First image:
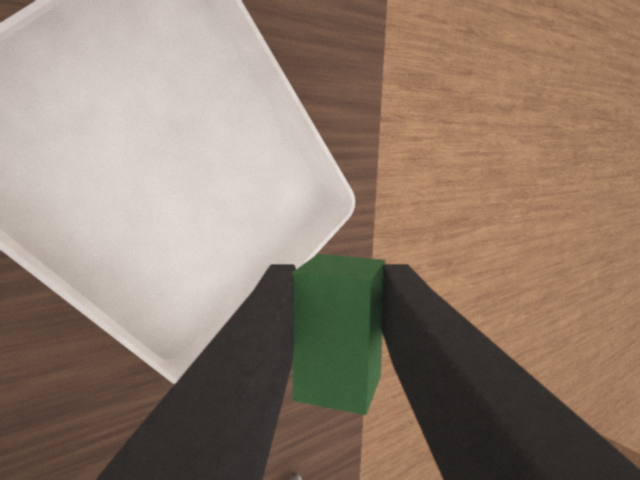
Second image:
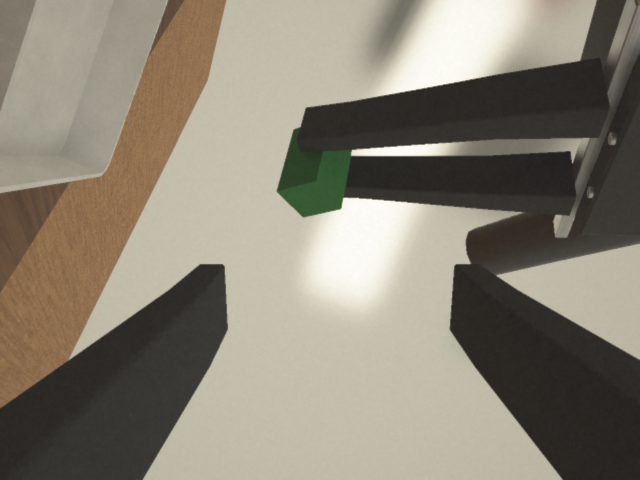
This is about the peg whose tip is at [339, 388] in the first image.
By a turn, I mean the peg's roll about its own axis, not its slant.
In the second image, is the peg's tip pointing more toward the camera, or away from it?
Toward

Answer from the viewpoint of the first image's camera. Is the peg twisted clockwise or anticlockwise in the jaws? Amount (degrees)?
18° clockwise
